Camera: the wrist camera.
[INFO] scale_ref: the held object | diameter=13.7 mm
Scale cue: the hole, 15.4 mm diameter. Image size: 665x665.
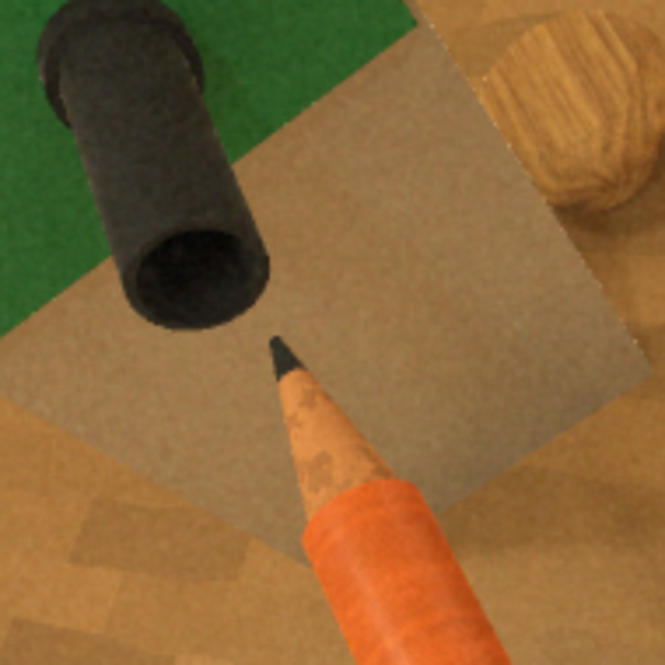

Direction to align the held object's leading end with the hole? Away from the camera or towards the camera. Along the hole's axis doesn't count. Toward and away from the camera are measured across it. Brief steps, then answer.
Leading end at (274, 340), hole at (199, 278)
Gap along the axis ≈ 15.1 mm
Pushed straight in, it lands at (241, 256)
Its miss has a component of 8.0 px towards the camera
Scale that way ≈ 6.18 px/mm
Offset = 8.0 / 6.18 = 1.3 mm
=> away
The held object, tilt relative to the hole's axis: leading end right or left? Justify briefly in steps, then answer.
Leading end at (274, 340)
30 mm back along its center line: (370, 533)
If it were straight, that would be at (354, 537)
The difference has a component of 16.2 px right
At about 9.51 px/mm, that's 16.2 / 9.51 = 1.7 mm
Its tail end leans asin(1.7 / 30) = 3° that way, so its leading end points left
=> left
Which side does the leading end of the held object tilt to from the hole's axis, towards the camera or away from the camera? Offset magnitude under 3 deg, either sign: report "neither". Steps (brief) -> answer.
Leading end at (274, 340)
30 mm back along its center line: (370, 533)
If it were straight, that would be at (354, 537)
The difference has a component of 2.8 px away from the camera
At about 5.14 px/mm, that's 2.8 / 5.14 = 0.5 mm
Its tail end leans asin(0.5 / 30) = 1° that way, so its leading end points towards the camera
=> neither
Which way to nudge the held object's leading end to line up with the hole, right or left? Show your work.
Leading end at (274, 340), hole at (199, 278)
Gap along the axis ≈ 15.1 mm
Pushed straight in, it lands at (241, 256)
Its miss has a component of 47.2 px right
Scale that way ≈ 8.1 px/mm
Offset = 47.2 / 8.1 = 5.8 mm
=> left
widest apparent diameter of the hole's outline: 125 px
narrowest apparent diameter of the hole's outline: 94 px
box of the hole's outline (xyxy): [135, 229, 259, 324]
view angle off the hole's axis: 43 deg
